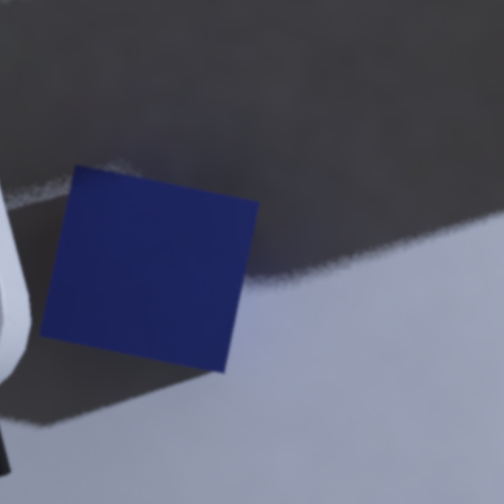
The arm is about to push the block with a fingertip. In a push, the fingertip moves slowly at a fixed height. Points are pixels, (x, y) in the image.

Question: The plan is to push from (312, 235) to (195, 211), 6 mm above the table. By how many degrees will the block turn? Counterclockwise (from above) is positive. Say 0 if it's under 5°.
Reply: 33
